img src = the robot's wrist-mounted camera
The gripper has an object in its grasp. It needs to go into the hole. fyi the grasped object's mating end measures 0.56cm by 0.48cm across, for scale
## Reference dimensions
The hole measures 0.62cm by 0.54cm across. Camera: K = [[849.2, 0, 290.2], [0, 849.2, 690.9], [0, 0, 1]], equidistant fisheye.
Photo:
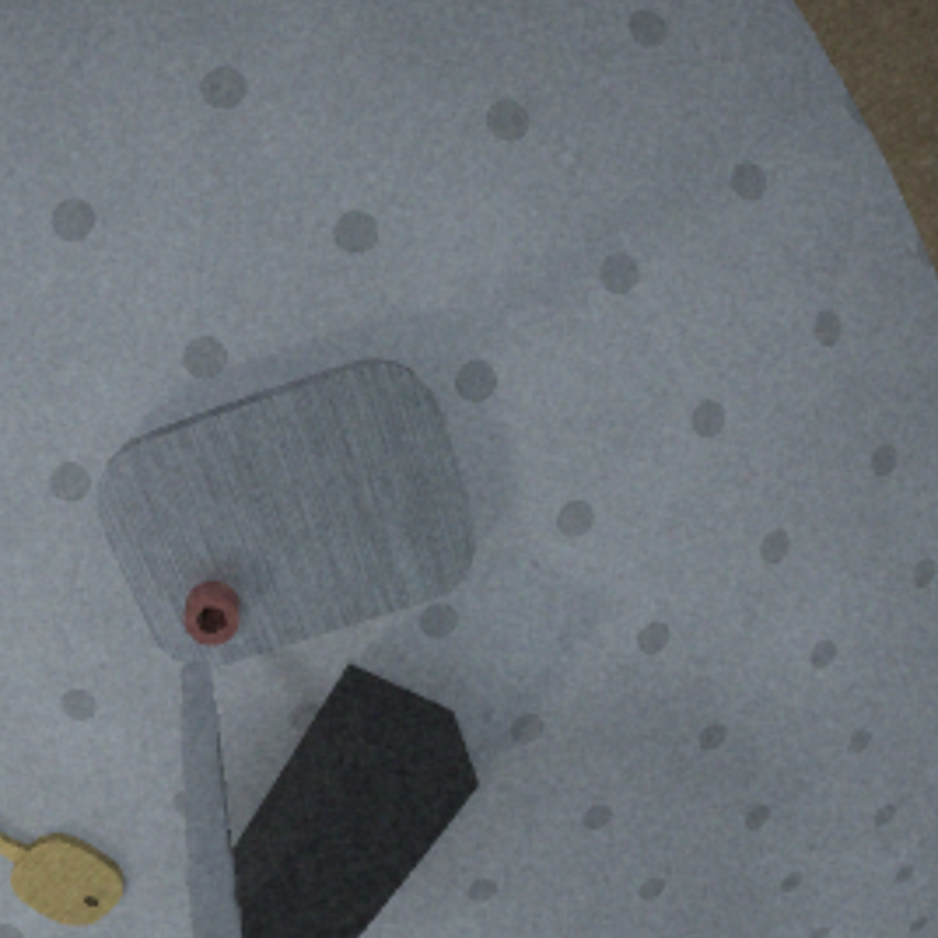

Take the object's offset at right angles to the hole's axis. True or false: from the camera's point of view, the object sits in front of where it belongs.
True
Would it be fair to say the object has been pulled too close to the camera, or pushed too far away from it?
pulled
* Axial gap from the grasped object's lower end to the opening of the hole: 25.7 mm
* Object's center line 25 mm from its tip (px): (202, 768)
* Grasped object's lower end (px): (196, 673)
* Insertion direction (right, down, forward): [-0.03, -0.50, 0.86]
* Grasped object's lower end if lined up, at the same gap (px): (202, 689)
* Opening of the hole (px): (211, 620)
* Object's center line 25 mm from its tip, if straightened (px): (183, 763)
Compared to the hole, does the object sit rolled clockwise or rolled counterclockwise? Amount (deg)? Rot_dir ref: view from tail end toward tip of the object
Unclear from this view: somewhere between 26° clockwise and 5° counterclockwise. I'd look again from closer, or from another side.
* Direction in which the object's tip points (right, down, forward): [-0.13, -0.54, 0.83]
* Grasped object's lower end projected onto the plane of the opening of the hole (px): (206, 606)
